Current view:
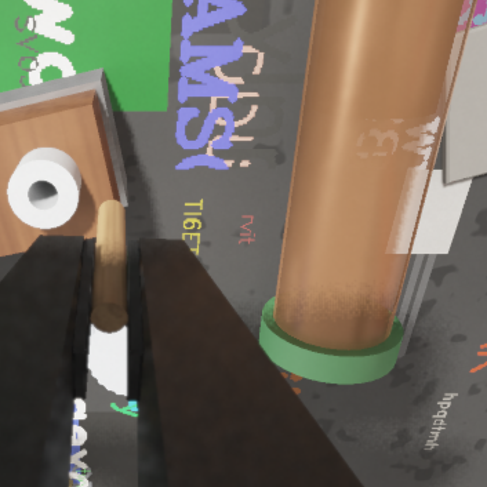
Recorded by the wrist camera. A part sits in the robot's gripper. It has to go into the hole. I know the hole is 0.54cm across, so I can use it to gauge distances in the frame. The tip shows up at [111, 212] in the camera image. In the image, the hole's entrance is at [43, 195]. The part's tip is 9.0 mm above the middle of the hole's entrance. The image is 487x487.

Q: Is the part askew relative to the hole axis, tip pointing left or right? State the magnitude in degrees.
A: left, 1 degree

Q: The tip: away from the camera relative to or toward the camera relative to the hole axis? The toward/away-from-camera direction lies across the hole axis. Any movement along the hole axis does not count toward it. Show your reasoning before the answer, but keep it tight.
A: Tip at [111, 212], hole at [43, 195]
Gap along the axis ≈ 9.0 mm
Pushed straight in, it lands at [112, 194]
Its miss has a component of 15.9 px toward the camera
Scale that way ≈ 5.52 px/mm
Offset = 15.9 / 5.52 = 2.9 mm
Answer: toward

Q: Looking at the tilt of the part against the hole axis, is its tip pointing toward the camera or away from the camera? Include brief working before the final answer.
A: If it were straight, the part would be seen about 20° from end-on
It's seen about 23° from end-on
Its rear end leans 23 - 20 = 3° away from the camera, so its tip points toward the camera
Answer: toward
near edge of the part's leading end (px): [114, 200]
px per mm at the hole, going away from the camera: 5.5
